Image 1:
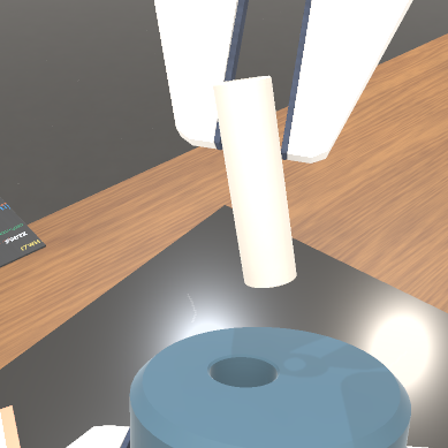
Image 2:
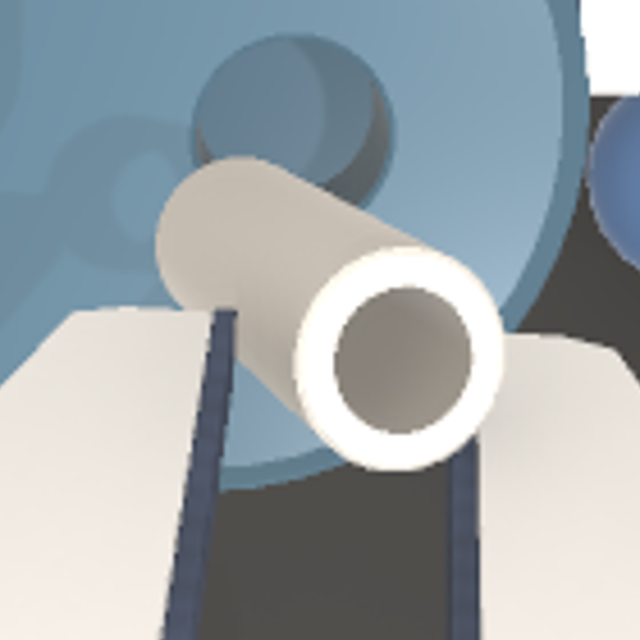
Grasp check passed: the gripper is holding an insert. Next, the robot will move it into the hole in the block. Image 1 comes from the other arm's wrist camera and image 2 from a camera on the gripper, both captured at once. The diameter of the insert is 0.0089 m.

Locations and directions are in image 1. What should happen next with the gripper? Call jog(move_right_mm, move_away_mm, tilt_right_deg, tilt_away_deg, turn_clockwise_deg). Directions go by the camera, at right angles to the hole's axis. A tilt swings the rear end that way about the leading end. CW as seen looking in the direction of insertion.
jog(-3.7, -2.8, 11, 3, 0)
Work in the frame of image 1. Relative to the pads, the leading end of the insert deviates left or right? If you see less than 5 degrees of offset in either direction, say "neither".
right
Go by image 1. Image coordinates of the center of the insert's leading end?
(270, 277)
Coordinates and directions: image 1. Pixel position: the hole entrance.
(243, 369)
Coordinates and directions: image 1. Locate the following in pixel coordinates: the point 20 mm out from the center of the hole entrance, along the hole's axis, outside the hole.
(249, 258)
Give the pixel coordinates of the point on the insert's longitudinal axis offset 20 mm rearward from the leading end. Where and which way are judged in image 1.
(253, 159)
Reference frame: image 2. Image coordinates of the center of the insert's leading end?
(237, 241)
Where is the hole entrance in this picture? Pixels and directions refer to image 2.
(293, 136)
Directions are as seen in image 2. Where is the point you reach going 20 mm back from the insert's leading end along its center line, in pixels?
(330, 307)
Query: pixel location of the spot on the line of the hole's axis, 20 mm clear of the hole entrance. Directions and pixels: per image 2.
(308, 200)
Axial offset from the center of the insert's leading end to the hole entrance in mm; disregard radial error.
16.0 mm
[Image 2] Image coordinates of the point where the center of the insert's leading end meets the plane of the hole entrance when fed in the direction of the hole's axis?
(233, 185)
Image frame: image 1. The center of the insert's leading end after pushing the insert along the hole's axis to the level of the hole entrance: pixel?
(265, 363)
